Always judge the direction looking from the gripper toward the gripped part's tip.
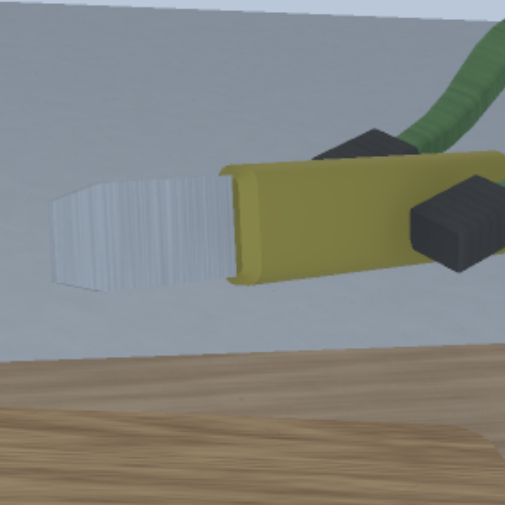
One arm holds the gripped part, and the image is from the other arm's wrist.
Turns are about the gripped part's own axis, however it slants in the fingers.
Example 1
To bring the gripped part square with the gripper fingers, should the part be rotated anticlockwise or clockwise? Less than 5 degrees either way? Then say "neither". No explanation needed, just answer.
anticlockwise

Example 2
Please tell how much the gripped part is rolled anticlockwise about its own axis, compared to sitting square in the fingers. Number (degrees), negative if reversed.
-22
